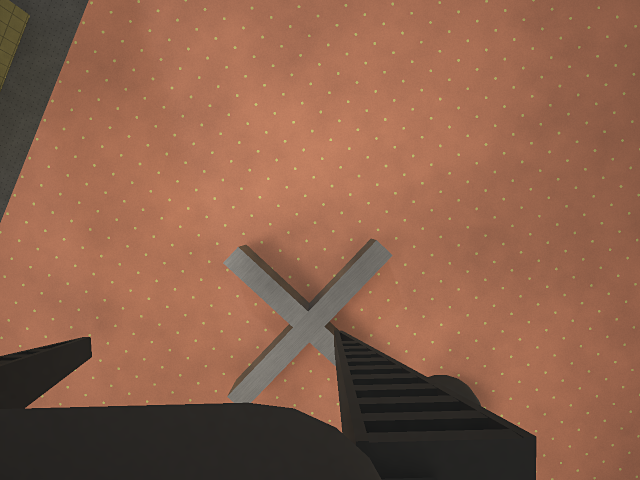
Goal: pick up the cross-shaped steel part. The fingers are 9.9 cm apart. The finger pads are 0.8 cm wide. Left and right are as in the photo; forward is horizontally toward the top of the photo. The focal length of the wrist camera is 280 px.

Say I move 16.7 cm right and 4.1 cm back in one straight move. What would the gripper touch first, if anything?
Nothing
